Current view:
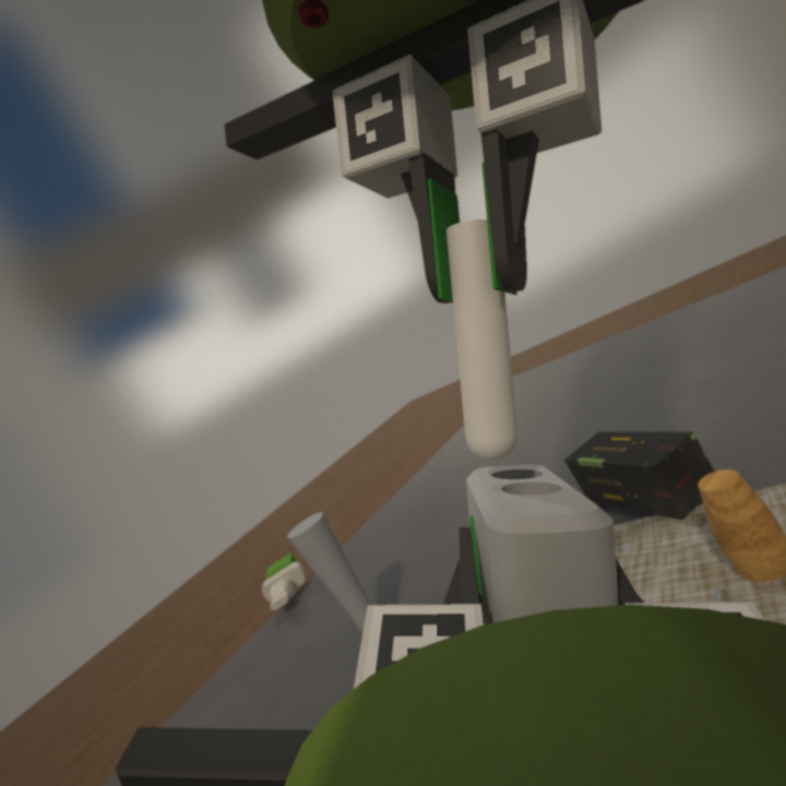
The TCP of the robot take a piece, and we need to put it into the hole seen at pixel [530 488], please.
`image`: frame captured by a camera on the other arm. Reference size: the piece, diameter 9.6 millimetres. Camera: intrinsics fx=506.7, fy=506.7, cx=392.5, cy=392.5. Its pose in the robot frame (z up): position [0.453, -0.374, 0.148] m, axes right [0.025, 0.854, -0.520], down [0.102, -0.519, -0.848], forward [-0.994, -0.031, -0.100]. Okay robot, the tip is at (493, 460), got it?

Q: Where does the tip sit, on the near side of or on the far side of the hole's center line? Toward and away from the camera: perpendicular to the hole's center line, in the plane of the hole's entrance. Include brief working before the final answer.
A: Tip at (493, 460), hole at (530, 488)
Gap along the axis ≈ 4.4 mm
Pushed straight in, it lands at (495, 483)
Its miss has a component of 5.8 px to the far side
Scale that way ≈ 1.22 px/mm
Offset = 5.8 / 1.22 = 4.8 mm
Answer: far side
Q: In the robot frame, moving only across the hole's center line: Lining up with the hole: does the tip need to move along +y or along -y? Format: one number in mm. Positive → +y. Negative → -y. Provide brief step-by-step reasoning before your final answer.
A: Move right ≈ 6.3 mm, along [0.23, 0.87, -0.43]
Move to the far side ≈ -4.7 mm, along [-0.97, 0.18, -0.17]
y: 6.3 × 0.87 + -4.7 × 0.18 = 4.6 mm
Answer: 4.6
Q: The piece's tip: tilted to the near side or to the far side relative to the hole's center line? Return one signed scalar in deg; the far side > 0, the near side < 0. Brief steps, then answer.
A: If it were straight, the piece would be seen about 80° from end-on
It's seen about 79° from end-on
Its tail end leans 80 - 79 = 1° to the near side, so its tip points to the far side
Answer: 1
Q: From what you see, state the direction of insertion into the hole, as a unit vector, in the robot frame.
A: [0.07, -0.45, -0.89]
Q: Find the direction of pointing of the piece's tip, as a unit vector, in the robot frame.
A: [0.06, -0.43, -0.90]
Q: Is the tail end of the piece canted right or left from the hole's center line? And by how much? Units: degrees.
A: 1° left
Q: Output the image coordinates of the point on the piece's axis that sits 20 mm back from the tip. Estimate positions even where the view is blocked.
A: (484, 354)
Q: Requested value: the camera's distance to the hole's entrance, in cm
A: 9.5 cm
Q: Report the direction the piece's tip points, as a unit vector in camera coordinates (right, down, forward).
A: [0.10, 0.99, 0.04]
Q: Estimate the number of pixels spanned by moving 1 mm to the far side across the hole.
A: 1.3
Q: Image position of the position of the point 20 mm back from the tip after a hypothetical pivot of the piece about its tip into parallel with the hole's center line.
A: (486, 354)
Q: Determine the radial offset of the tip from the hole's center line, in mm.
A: 7.9
